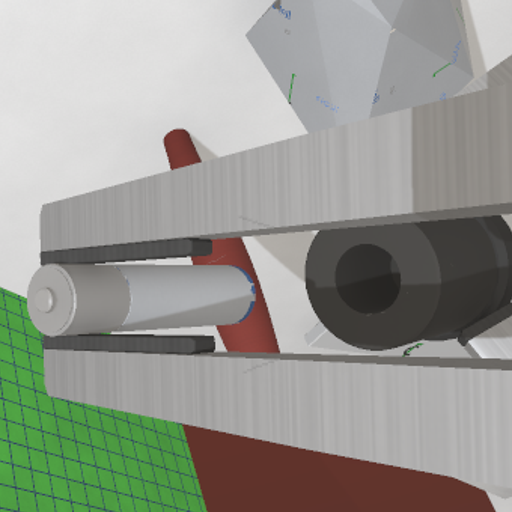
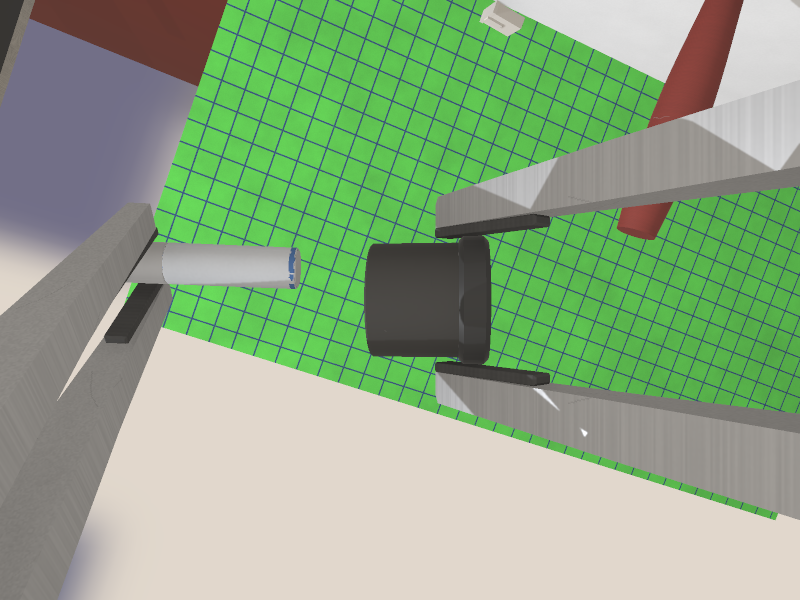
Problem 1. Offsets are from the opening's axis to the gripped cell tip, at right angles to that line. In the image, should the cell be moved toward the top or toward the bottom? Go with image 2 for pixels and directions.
Bottom
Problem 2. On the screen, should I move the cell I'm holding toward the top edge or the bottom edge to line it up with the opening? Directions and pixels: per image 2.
bottom
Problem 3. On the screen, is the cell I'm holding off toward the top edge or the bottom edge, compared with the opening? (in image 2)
top
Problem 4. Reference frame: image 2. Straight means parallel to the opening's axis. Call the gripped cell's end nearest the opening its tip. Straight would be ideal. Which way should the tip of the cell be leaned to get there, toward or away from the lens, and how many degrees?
Toward the lens, 7°
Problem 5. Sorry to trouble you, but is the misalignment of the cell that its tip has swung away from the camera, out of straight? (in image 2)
Yes
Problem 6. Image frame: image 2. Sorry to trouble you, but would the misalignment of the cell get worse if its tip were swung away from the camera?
Yes
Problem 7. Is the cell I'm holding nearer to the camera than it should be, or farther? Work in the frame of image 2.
It's farther than it should be.
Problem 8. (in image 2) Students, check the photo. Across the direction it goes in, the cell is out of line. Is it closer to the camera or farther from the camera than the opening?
Farther
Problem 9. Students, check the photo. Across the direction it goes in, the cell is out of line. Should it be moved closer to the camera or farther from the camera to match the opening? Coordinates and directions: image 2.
Closer
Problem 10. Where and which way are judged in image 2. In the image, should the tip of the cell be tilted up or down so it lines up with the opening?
up
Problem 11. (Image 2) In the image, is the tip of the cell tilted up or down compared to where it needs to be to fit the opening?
down
